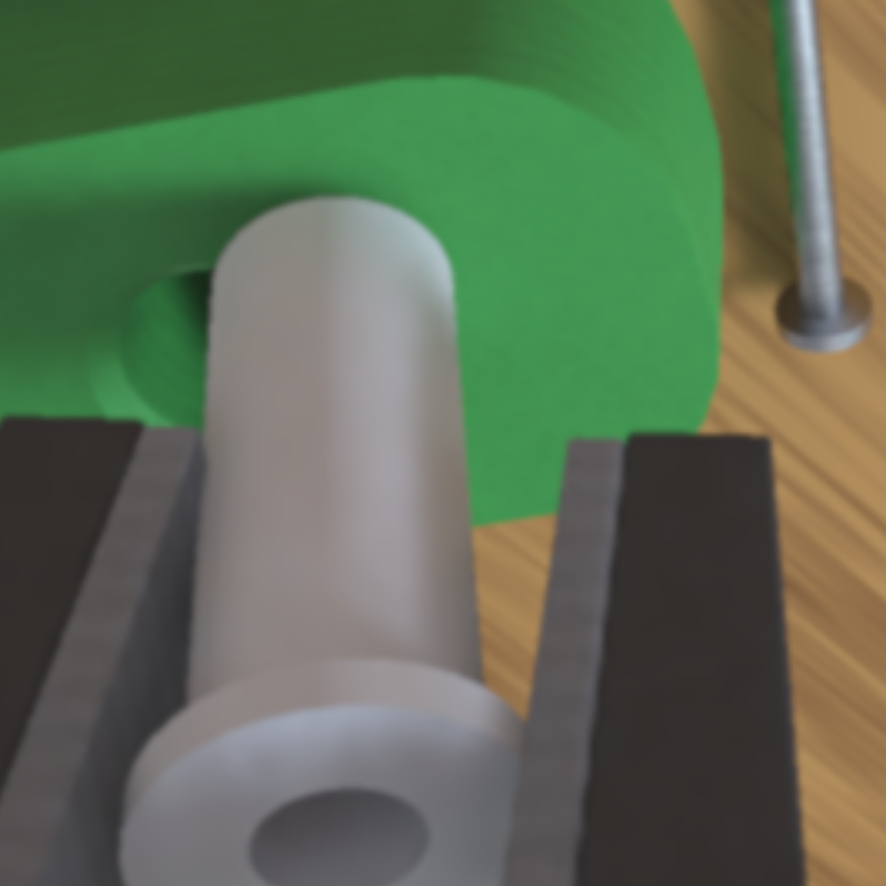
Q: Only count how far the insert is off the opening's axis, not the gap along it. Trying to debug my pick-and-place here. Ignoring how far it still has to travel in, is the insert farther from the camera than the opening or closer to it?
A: Closer
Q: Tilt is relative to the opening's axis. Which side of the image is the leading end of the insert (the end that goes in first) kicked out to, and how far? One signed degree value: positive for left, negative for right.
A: 9°
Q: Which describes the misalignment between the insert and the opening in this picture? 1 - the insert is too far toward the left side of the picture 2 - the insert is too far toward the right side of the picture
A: 2
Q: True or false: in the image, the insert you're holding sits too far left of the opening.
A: False
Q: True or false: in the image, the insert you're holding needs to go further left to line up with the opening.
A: True
